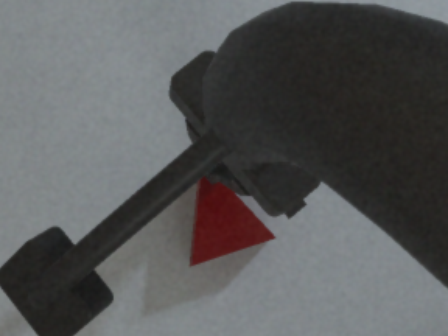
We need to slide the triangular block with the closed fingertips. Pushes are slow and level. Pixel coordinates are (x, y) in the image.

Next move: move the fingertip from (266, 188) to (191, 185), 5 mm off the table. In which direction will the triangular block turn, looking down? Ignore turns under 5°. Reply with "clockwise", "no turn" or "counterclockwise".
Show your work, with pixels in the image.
In the image, it goes mostly left.
The center of mass is at (221, 221).
The push's line passes above the center of mass.
Pushing left, above the center of mass, turns it counterclockwise.
Answer: counterclockwise
